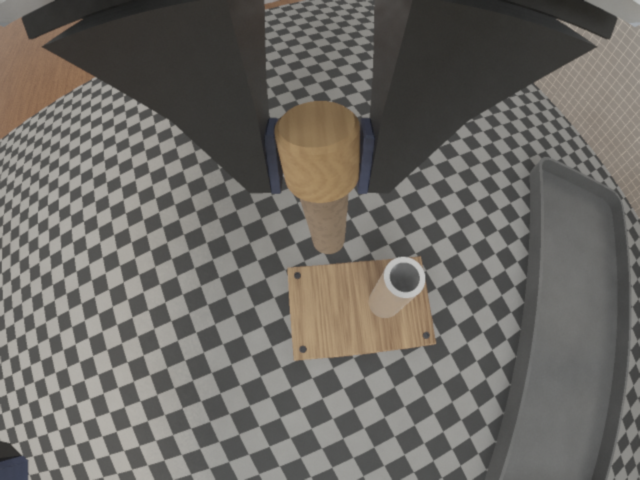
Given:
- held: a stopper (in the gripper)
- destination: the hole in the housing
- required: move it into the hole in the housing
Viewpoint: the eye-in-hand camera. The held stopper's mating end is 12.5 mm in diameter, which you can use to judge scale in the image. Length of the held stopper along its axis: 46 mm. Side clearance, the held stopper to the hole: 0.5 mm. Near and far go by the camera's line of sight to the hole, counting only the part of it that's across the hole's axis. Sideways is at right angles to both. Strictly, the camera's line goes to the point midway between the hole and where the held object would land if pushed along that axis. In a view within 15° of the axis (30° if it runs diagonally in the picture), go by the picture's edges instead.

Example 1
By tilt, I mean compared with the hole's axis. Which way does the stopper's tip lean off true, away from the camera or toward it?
Toward
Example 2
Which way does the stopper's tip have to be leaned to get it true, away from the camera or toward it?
Away
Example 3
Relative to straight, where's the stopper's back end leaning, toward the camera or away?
It's leaning away from the camera.
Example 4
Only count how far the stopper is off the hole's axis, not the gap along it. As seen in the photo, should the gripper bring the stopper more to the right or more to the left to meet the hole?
It should bring it more to the right.
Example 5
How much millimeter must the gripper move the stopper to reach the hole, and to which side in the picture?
30.2 mm to the right
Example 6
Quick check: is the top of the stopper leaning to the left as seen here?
Yes.
